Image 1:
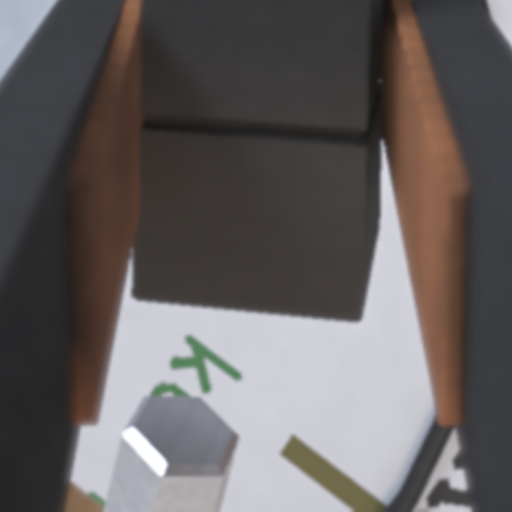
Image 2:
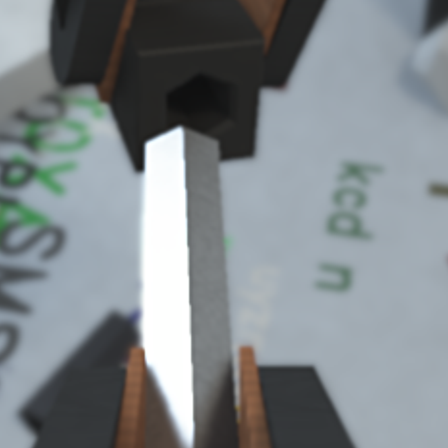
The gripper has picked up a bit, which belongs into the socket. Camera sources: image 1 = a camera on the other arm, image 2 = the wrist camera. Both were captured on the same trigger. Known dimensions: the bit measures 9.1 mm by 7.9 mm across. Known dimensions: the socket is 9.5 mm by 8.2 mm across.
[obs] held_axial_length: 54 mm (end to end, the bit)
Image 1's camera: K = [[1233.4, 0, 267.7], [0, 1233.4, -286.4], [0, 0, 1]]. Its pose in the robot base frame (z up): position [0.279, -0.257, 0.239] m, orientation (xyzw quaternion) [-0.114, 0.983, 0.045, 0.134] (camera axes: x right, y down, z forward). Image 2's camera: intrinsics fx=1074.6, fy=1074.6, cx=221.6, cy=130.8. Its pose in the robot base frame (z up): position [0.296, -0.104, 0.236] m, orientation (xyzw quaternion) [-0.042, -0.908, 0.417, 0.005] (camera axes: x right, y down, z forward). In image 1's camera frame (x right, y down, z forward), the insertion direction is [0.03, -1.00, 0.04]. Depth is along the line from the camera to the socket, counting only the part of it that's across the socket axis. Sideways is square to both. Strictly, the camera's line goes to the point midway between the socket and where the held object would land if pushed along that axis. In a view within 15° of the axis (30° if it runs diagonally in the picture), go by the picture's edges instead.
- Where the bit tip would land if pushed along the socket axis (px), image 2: x=157, y=100
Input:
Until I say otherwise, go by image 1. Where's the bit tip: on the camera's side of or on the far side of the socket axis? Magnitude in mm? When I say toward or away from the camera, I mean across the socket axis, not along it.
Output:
Camera's side, 1.0 mm
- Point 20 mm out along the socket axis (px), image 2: x=251, y=205
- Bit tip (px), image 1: x=183, y=428
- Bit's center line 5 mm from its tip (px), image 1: x=168, y=488
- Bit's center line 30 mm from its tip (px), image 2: x=190, y=376
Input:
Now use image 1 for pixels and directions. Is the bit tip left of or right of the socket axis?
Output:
Left
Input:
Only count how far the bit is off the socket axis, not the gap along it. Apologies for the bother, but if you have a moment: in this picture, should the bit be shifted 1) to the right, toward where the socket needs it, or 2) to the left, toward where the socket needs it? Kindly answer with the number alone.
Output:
1
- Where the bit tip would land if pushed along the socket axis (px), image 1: x=188, y=267
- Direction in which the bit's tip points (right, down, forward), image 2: [-0.05, -0.66, 0.75]
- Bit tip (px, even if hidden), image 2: x=182, y=154
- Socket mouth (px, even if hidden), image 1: x=265, y=263
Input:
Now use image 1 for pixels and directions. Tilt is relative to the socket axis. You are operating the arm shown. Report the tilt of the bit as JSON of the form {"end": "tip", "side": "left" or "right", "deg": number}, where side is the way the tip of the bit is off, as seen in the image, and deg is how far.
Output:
{"end": "tip", "side": "right", "deg": 12}
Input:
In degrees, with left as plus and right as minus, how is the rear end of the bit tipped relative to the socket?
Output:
+12°
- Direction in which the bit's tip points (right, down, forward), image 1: [0.24, -0.96, -0.13]
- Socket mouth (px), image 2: x=200, y=109
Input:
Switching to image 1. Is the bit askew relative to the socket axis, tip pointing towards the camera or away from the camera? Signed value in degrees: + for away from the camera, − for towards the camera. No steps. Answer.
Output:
-10
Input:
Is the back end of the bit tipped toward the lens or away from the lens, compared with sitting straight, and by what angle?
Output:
Away from the lens, 10°
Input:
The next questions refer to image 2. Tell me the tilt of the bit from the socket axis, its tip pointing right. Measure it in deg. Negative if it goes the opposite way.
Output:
16
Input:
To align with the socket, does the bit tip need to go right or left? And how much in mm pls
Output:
Right, 4.2 mm
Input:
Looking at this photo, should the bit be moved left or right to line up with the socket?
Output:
It should be moved right.
